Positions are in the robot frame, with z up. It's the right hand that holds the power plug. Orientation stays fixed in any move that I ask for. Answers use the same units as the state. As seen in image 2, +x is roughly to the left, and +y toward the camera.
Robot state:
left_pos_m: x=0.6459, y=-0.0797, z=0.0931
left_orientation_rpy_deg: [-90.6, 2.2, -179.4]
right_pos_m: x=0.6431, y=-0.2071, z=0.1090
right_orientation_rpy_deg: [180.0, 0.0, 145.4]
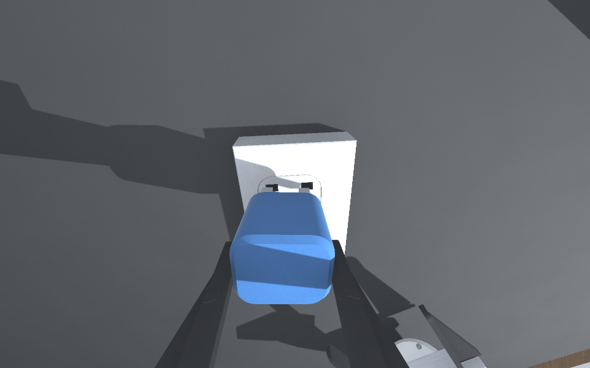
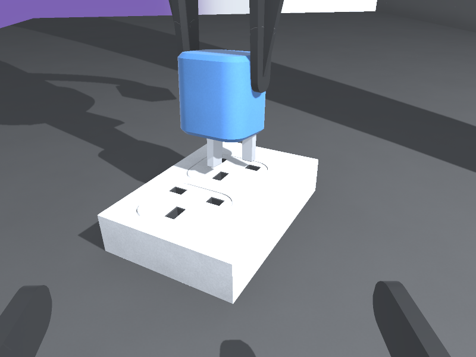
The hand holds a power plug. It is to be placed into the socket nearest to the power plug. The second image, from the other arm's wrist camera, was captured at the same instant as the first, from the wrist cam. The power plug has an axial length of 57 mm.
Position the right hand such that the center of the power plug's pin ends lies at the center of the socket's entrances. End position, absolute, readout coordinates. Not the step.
x=0.6406, y=-0.2055, z=0.1041

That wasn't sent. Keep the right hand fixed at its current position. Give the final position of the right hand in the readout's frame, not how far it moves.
x=0.6431, y=-0.2071, z=0.1090
